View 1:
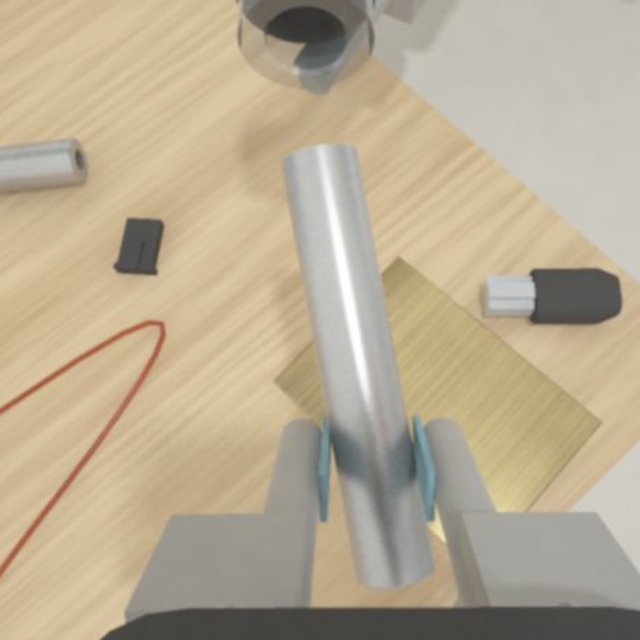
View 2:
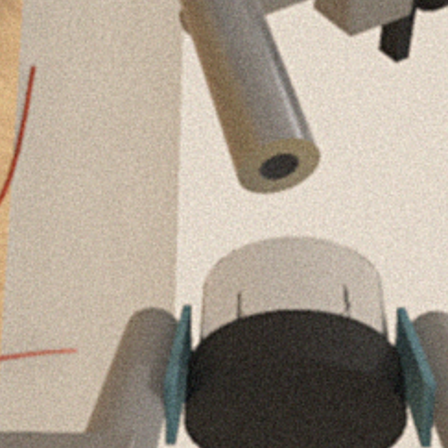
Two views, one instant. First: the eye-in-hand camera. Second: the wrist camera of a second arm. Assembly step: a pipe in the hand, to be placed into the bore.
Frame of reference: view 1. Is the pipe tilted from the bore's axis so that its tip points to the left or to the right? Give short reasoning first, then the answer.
Tip at (319, 158)
50 mm back along its center line: (363, 396)
If it were straight, that would be at (323, 392)
The difference has a component of 42.2 px to the right
At about 5.18 px/mm, that's 42.2 / 5.18 = 8.1 mm
Its back end leans asin(8.1 / 50) = 9° that way, so its tip points to the left
Answer: Left
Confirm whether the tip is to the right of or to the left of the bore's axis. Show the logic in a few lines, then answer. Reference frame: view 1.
Tip at (319, 158), bore at (306, 43)
Gap along the axis ≈ 28.1 mm
Pushed straight in, it lands at (317, 50)
Its miss has a component of 10.5 px to the right
Scale that way ≈ 4.54 px/mm
Offset = 10.5 / 4.54 = 2.3 mm
Answer: Right
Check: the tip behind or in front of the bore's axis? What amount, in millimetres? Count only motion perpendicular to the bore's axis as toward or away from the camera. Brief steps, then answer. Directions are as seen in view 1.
View 1: tip at (319, 158), bore at (306, 43)
View 2: tip at (279, 167), bore at (293, 294)
Let g be the gap along the axis, d the offset away from view 1's camera, and s the offset to the right in view 1
s ≈ 2.3 mm
In view 1 it looks 21.9 mm out along the axis: 0.72 g + 0.69 d - 0.01 s = 21.9
In view 2 it looks -2.2 mm across the axis (right is positive): -1.0 d + 0.01 s = -2.2
Solving: g = 28.3 mm, d = 2.2 mm
Answer: 2.2 mm behind
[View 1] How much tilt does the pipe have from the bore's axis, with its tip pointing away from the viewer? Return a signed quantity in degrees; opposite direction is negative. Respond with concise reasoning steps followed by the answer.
If it were straight, the pipe would be seen about 55° from end-on
It's seen about 72° from end-on
Its back end leans 72 - 55 = 17° away from the viewer, so its tip points toward the viewer
Answer: -17
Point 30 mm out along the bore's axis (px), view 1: (307, 160)
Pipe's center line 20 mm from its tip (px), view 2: (250, 89)
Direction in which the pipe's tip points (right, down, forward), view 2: [0.27, 0.80, -0.54]
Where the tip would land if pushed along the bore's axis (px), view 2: (279, 285)
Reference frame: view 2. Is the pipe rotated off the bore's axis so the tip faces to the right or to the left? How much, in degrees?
16 deg right
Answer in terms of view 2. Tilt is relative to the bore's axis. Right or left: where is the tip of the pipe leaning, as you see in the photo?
right
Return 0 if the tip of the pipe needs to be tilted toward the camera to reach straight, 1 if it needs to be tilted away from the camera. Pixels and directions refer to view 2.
0
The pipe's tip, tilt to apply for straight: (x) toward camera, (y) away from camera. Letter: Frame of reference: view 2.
x
